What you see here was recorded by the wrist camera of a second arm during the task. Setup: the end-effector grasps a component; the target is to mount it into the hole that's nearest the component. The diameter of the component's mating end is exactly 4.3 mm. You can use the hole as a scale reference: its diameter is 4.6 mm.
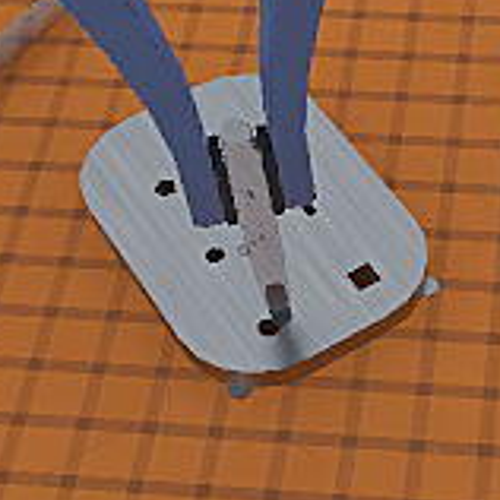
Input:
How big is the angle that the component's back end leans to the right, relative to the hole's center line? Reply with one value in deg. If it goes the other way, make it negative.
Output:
-1
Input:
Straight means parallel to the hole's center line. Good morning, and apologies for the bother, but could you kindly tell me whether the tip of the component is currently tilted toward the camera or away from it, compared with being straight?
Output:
Away
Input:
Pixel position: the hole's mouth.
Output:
[268, 327]
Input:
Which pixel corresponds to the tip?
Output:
[281, 317]
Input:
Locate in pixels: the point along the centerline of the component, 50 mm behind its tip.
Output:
[241, 155]
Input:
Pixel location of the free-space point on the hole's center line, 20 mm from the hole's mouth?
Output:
[253, 264]
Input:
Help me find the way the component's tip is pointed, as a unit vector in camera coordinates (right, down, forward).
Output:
[0.03, 0.40, 0.91]
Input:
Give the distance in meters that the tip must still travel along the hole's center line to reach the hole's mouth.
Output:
0.002 m
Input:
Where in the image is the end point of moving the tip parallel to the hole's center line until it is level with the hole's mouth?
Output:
[283, 324]
